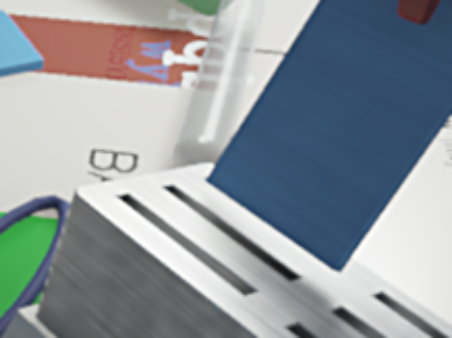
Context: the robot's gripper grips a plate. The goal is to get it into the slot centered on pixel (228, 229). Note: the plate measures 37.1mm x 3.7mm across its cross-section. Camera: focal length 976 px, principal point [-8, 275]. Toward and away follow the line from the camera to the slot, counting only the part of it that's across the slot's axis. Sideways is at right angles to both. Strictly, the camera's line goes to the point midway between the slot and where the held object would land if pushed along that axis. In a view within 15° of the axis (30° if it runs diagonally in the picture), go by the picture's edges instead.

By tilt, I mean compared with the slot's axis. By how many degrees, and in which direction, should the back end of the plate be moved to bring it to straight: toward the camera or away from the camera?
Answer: 18°, toward the camera

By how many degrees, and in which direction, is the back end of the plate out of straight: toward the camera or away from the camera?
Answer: 18°, away from the camera

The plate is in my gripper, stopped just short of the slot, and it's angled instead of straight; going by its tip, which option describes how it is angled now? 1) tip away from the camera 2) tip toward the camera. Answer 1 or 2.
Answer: 2

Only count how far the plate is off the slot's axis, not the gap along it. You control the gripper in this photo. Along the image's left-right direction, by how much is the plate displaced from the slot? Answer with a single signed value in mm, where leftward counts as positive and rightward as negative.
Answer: -7.4 mm

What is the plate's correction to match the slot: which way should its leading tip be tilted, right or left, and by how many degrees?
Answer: Right, 10 degrees

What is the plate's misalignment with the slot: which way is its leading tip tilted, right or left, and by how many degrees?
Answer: Left, 10 degrees

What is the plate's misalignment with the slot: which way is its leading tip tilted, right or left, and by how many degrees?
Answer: Left, 10 degrees
